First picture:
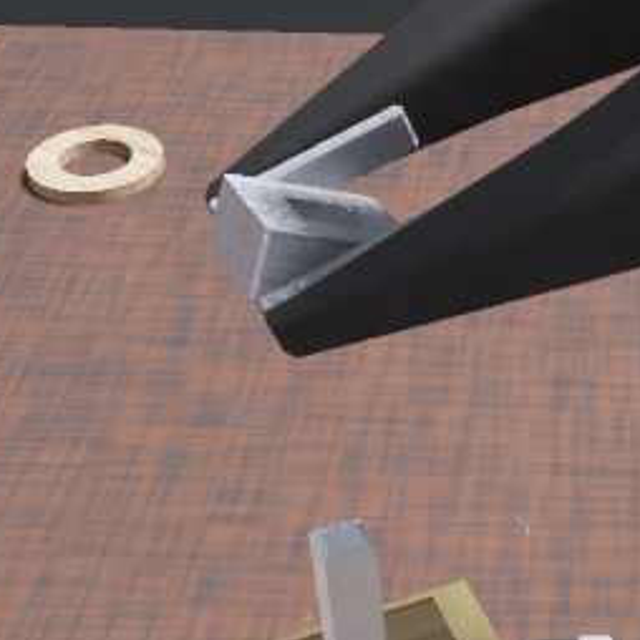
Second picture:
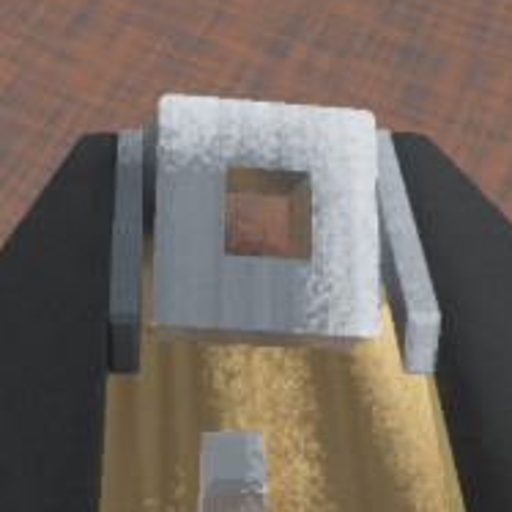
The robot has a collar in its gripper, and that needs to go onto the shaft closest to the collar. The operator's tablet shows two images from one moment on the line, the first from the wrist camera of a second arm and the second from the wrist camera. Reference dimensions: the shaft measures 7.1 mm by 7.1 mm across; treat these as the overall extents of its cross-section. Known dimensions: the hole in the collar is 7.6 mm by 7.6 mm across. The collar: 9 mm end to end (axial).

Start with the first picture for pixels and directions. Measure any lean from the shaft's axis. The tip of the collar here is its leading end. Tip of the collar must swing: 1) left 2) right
2

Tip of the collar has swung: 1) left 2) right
1

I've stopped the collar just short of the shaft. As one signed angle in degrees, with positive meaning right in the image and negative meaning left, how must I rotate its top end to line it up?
-20°

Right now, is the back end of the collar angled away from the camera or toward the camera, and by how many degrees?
Away from the camera, 15 degrees

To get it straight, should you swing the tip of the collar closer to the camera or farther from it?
farther

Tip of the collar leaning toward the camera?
Yes
